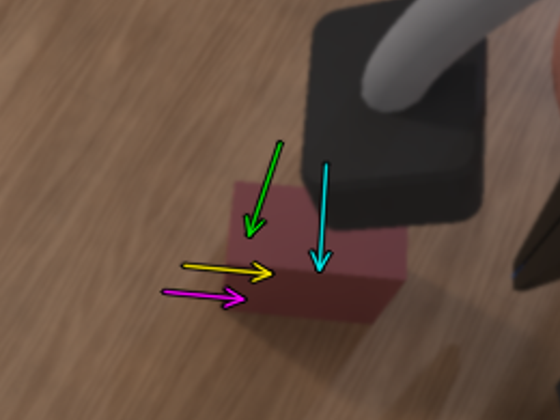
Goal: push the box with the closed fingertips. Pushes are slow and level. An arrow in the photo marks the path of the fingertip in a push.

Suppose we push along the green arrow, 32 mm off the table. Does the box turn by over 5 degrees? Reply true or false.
true
